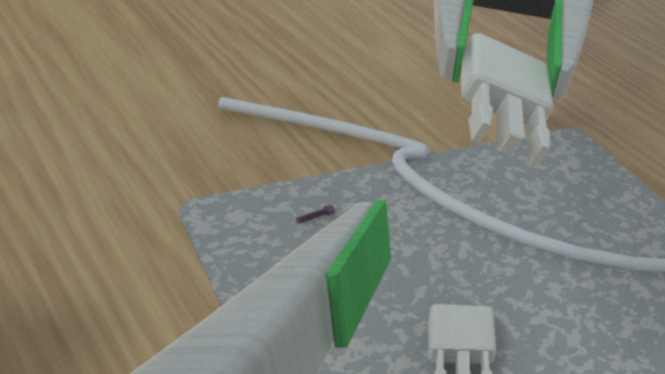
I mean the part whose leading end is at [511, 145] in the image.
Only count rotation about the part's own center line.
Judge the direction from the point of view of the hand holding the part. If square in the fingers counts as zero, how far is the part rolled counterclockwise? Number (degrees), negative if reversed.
+17
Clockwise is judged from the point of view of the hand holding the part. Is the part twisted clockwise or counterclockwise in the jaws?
Counterclockwise
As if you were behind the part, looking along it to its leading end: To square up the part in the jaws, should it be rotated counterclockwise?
No
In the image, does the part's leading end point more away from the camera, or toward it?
Toward
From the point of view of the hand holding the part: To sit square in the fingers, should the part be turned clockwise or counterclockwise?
Clockwise
